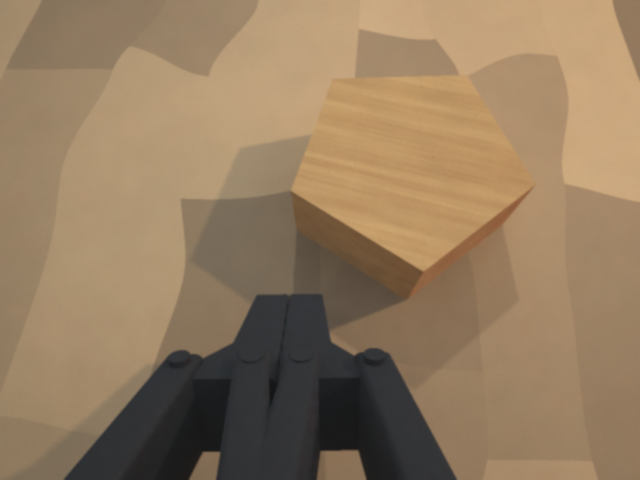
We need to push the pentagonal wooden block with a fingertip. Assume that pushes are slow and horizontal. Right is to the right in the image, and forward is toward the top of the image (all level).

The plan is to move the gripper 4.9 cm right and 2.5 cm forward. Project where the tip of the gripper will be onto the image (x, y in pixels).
(450, 243)

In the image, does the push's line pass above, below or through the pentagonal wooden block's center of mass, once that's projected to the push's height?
Below it

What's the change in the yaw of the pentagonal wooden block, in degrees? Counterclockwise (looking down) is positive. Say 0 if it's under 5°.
30
